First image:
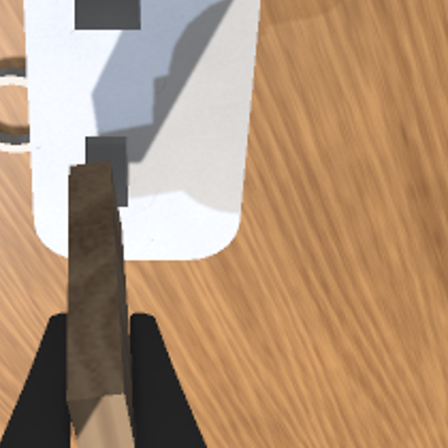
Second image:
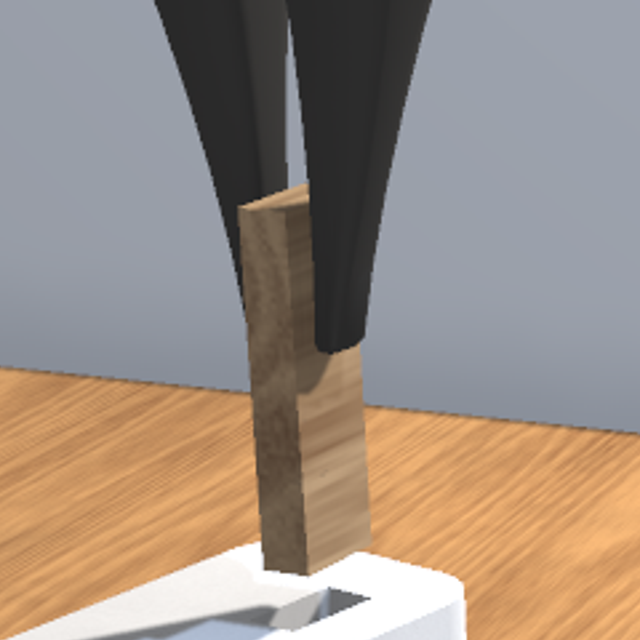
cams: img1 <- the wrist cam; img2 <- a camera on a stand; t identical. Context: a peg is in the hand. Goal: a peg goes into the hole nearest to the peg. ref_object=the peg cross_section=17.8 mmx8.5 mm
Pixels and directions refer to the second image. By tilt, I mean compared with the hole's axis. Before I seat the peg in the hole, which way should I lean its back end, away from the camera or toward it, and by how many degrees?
Toward the camera, by 2 degrees.
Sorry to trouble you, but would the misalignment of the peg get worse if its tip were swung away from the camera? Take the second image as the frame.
No
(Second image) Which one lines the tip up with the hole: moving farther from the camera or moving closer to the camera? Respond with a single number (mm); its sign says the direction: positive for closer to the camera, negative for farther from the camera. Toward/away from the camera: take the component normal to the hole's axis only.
-1.9
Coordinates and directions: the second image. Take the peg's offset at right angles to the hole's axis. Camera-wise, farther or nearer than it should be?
Nearer
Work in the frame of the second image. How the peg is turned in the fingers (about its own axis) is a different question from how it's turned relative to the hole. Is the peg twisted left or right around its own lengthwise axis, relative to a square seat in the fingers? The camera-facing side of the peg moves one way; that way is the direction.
Right
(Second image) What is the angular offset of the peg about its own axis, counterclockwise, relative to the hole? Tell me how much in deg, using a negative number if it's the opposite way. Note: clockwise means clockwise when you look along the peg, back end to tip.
8
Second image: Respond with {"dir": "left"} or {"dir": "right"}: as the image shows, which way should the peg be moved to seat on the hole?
{"dir": "left"}
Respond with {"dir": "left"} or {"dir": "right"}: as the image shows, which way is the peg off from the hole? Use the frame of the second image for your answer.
{"dir": "right"}
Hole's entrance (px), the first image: (107, 172)
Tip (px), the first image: (96, 197)
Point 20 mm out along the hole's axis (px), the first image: (107, 232)
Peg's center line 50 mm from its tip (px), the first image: (102, 398)
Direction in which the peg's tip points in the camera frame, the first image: [-0.03, -0.48, 0.88]
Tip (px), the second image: (318, 557)
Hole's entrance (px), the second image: (311, 609)
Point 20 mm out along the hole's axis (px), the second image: (304, 488)
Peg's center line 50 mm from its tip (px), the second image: (297, 242)
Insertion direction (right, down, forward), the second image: [0.02, 0.92, 0.39]
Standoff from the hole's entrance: 9.2 mm
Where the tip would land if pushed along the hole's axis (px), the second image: (321, 612)
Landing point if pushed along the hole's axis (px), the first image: (96, 170)
